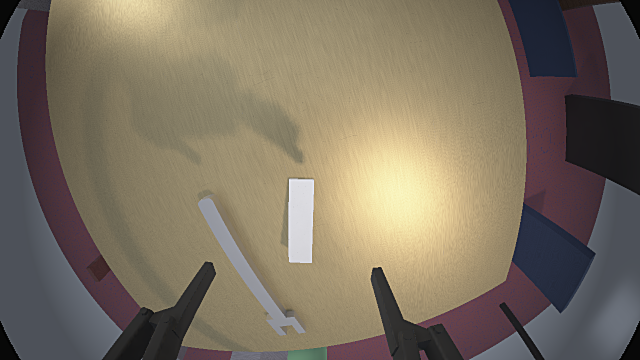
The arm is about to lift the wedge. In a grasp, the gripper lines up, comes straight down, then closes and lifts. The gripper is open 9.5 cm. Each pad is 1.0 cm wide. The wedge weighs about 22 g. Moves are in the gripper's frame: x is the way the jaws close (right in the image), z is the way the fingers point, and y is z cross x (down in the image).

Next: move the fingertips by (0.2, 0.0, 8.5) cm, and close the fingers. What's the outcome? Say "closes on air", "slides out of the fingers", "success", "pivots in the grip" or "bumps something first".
closes on air

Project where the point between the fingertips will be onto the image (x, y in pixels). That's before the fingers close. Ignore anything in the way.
(301, 209)

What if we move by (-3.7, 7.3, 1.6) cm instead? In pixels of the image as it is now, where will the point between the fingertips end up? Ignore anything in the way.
(255, 318)

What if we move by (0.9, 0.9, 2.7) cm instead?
(307, 258)

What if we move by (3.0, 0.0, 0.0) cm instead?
(341, 275)

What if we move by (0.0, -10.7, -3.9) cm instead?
(253, 42)

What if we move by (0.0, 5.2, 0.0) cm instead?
(295, 324)

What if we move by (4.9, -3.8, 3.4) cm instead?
(369, 192)

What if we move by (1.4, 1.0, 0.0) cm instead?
(313, 287)

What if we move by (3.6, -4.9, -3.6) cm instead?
(381, 241)
